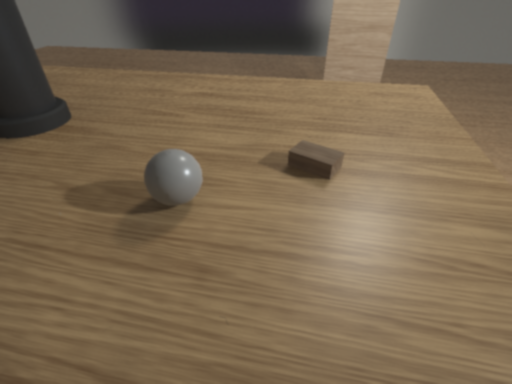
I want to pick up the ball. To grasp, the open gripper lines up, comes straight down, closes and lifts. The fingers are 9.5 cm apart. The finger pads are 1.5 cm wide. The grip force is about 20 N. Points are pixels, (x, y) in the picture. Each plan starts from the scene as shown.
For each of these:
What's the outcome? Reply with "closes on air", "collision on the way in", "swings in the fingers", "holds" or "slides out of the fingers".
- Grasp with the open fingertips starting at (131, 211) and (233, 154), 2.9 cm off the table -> slides out of the fingers
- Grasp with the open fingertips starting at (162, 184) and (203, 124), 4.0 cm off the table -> slides out of the fingers
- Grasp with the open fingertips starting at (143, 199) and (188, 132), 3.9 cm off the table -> slides out of the fingers
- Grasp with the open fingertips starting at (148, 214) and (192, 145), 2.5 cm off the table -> holds
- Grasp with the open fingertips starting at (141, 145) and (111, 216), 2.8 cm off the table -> closes on air
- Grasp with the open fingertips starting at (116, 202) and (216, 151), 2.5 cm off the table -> holds
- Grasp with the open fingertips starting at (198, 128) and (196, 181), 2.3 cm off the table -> collision on the way in
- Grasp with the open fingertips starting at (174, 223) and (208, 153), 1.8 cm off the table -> holds
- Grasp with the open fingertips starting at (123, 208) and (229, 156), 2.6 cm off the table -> holds
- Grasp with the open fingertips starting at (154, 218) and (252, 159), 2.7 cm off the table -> closes on air
